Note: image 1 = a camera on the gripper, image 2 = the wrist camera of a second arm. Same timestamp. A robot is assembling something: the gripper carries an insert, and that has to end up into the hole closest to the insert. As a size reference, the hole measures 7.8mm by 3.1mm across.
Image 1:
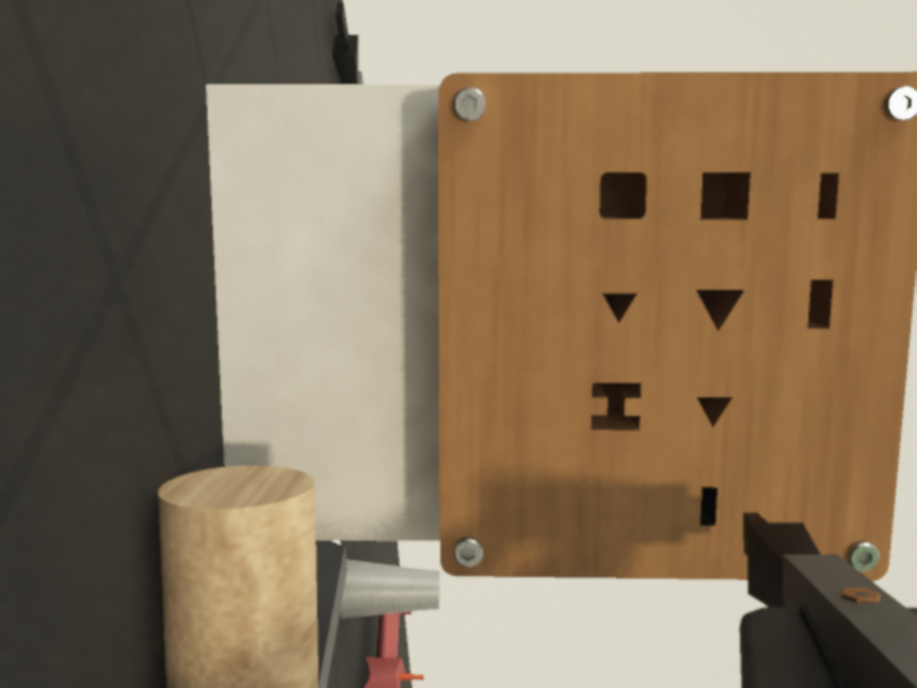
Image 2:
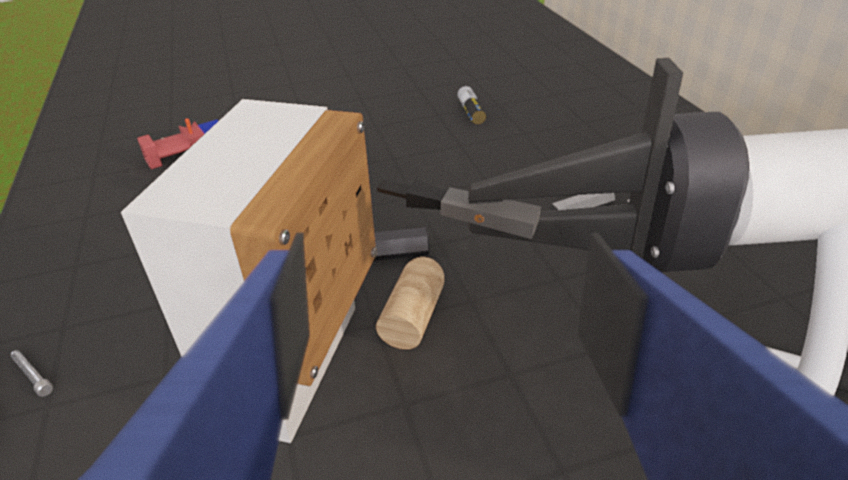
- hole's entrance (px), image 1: (708, 506)
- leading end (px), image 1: (749, 531)
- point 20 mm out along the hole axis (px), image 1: (739, 549)
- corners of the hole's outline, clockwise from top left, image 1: (701, 486), (718, 487), (715, 526), (699, 526)
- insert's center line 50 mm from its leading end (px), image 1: (858, 646)
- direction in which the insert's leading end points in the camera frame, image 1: [0.07, -0.06, 1.00]
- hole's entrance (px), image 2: (358, 191)
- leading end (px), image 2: (379, 185)
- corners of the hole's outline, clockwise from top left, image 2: (360, 184), (361, 189), (356, 198), (355, 193)
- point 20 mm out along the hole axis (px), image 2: (398, 196)
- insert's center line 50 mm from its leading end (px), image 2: (481, 209)
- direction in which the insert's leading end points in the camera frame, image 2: [-0.93, -0.24, 0.26]
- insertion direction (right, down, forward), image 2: [-0.97, -0.13, 0.21]
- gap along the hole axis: 11.0 mm
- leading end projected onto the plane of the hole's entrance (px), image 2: (357, 182)
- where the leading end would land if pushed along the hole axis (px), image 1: (732, 509)

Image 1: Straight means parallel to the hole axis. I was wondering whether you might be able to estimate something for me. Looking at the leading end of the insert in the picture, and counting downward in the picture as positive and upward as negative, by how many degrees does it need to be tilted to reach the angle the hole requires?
-6.5°

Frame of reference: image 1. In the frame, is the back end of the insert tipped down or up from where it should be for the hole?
up

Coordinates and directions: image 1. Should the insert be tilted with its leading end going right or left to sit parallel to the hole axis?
left

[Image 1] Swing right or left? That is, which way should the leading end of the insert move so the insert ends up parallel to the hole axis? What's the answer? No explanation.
left
